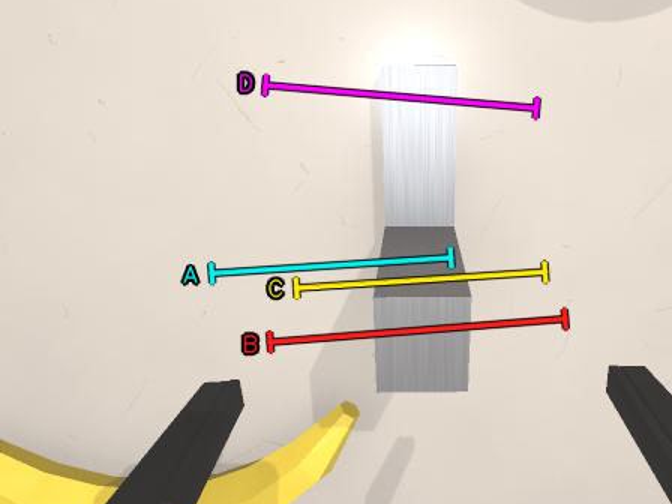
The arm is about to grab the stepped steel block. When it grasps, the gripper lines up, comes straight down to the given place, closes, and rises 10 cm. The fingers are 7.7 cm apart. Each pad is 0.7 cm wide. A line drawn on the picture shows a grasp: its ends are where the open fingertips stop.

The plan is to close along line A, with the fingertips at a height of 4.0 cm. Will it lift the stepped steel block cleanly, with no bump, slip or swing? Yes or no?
No
